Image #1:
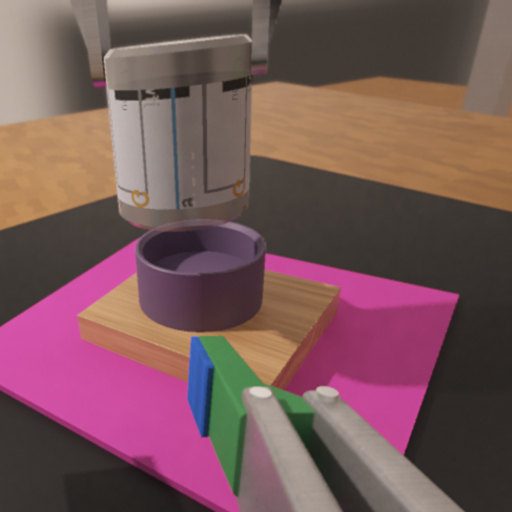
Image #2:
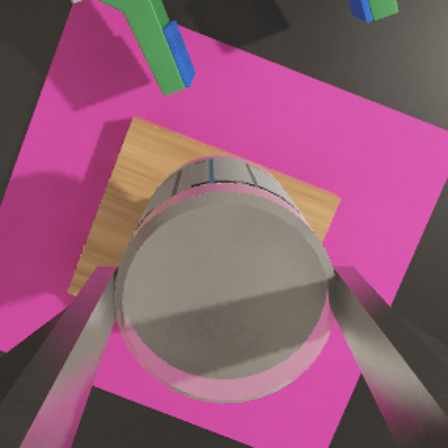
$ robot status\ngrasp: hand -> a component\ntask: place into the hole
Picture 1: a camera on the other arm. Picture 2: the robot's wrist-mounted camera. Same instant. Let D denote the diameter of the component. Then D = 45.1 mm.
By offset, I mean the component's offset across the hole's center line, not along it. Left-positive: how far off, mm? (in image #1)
5.8 mm
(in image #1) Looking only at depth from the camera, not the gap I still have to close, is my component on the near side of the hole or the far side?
It's on the near side.
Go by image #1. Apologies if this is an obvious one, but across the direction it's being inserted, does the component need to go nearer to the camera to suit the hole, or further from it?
further
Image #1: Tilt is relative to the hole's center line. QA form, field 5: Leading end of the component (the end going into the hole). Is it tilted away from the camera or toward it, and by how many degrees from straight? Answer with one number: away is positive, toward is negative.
-3°
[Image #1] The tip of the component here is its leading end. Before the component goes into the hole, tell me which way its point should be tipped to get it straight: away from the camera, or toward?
Away
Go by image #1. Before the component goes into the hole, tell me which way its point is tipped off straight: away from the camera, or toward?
Toward
